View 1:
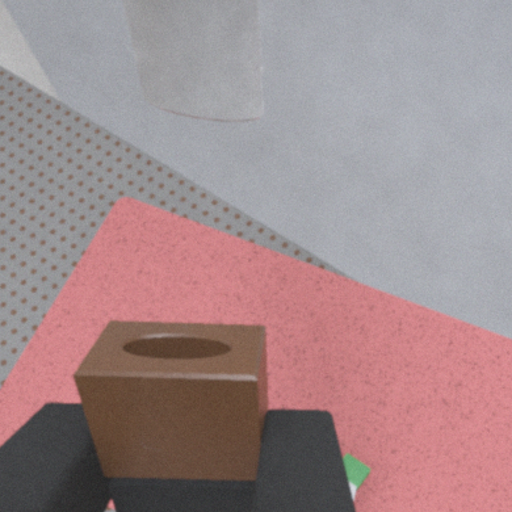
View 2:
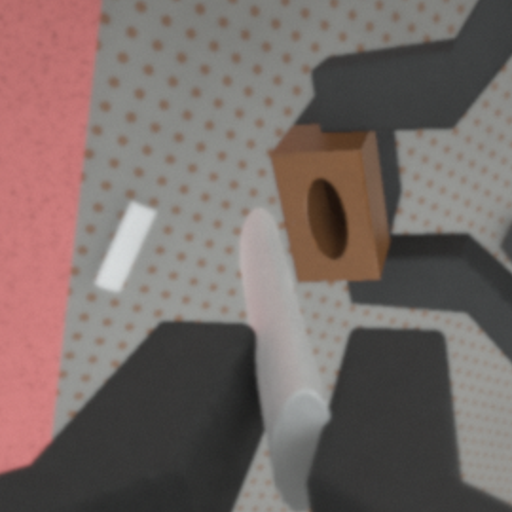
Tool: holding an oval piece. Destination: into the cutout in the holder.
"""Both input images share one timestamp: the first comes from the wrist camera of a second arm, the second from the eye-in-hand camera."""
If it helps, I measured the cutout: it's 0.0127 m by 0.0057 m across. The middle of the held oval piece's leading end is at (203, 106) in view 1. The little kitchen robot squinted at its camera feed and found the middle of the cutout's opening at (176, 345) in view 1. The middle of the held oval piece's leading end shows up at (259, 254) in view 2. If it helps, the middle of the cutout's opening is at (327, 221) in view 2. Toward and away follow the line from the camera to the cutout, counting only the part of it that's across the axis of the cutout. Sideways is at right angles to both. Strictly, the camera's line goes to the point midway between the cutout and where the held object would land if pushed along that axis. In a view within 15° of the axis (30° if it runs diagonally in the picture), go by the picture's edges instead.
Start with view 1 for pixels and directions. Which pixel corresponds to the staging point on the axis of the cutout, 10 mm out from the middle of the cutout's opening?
(163, 259)
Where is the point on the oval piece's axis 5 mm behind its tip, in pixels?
(194, 41)
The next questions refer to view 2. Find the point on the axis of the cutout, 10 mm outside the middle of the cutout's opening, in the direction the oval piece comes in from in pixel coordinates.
(314, 248)
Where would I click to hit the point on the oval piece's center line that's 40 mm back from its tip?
(299, 440)
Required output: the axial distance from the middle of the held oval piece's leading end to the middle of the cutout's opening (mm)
23.0 mm
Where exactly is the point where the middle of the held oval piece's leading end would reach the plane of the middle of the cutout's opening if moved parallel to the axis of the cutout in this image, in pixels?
(298, 188)
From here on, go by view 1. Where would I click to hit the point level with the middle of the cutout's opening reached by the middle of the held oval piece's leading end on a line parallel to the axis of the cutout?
(223, 334)
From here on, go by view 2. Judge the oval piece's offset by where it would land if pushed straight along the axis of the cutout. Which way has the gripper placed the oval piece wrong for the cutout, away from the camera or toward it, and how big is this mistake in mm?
Toward the camera, 2.2 mm.
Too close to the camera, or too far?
Too close.
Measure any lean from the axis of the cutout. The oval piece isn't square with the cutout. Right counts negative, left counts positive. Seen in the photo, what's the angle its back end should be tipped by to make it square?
14°
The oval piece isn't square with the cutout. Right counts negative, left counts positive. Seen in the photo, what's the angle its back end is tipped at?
-14°
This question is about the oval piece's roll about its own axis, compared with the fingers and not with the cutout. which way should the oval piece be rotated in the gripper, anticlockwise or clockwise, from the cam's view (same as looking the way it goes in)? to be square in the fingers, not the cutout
anticlockwise
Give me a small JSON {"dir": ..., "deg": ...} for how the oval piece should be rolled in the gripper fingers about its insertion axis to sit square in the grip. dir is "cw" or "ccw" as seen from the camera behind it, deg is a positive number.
{"dir": "ccw", "deg": 7}
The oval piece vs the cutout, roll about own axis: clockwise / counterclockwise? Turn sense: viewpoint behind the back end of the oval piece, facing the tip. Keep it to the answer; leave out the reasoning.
Clockwise
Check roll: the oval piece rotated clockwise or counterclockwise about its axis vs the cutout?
Clockwise
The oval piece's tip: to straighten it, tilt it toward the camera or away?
Toward, by 11°.
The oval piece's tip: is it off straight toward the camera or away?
Away, by 11°.
